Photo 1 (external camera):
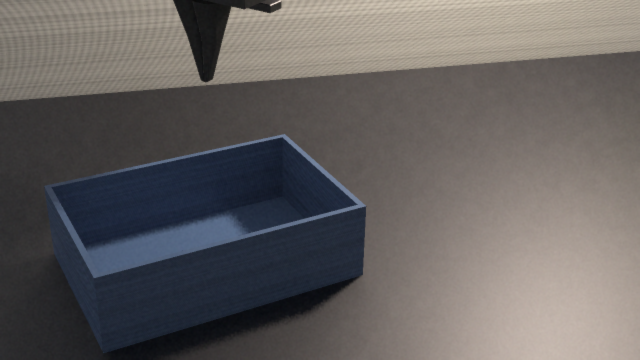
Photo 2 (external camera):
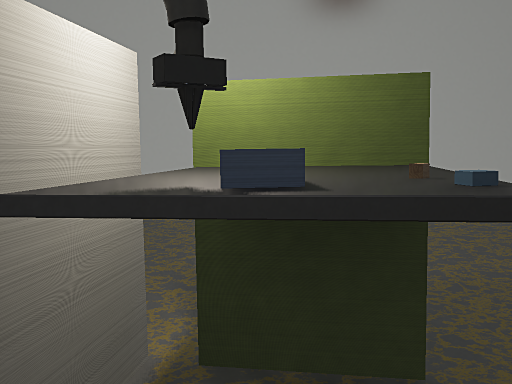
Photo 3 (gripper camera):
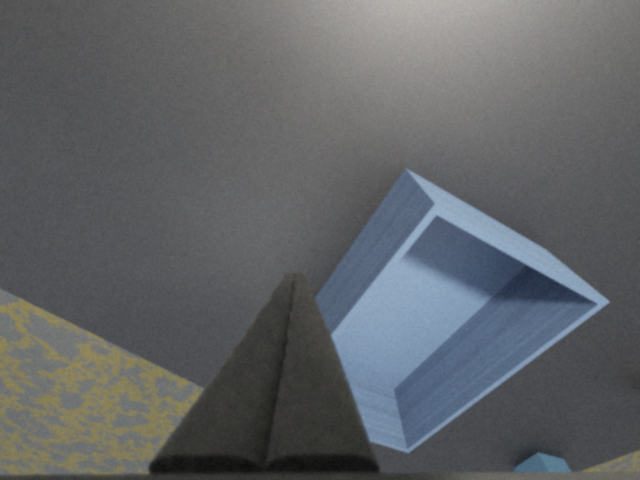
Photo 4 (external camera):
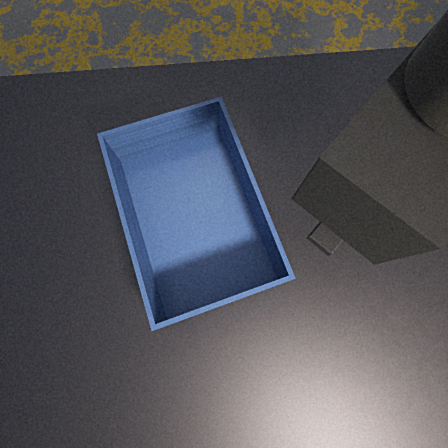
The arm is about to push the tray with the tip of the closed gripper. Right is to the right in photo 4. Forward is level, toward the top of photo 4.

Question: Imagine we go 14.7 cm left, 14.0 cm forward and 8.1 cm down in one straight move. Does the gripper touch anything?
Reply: Yes.
